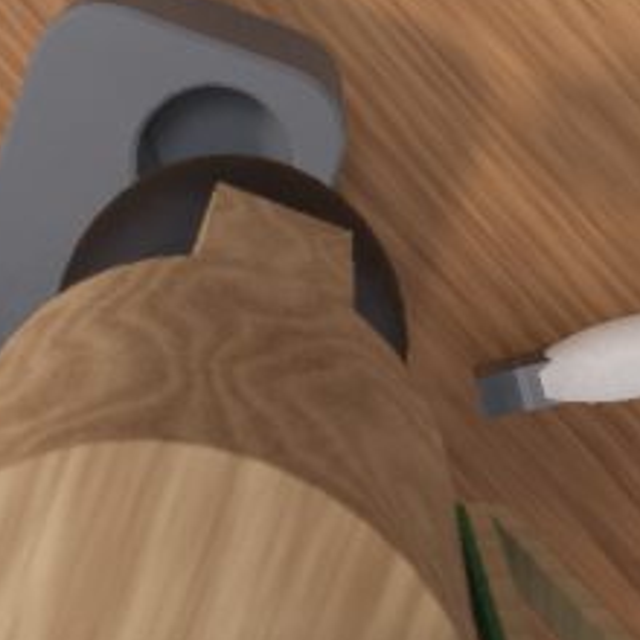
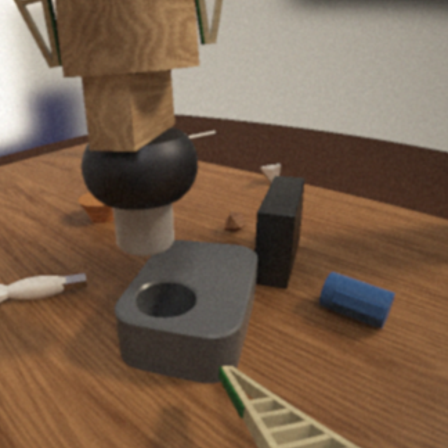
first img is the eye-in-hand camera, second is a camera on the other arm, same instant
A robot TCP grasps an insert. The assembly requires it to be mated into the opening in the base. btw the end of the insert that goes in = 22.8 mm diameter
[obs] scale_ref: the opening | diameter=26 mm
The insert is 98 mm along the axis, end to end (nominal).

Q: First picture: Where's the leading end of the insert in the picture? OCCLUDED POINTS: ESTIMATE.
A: (247, 233)
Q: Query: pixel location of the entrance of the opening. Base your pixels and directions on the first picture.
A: (213, 165)
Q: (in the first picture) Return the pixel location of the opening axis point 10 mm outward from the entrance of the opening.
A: (208, 187)
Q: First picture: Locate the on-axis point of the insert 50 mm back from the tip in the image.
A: (215, 413)
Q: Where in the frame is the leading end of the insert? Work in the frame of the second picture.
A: (145, 241)
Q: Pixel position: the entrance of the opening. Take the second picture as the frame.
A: (165, 297)
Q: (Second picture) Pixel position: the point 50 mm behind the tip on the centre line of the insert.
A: (135, 114)
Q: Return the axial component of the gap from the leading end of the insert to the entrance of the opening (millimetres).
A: 27.1 mm
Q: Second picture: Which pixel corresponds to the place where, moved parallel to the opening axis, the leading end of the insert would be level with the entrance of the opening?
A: (149, 297)
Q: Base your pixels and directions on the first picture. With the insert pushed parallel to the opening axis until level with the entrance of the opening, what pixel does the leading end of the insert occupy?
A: (256, 168)
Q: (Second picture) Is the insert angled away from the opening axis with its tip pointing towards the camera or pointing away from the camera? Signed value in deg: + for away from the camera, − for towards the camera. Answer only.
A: 0.8
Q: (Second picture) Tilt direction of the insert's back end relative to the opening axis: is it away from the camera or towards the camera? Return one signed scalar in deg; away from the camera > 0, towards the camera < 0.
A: -0.8
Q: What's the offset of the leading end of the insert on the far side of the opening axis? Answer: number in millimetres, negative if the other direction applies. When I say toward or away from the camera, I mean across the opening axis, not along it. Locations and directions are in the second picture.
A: 0.7
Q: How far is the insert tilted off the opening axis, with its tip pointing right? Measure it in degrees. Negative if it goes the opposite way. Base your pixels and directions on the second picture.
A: -0.6
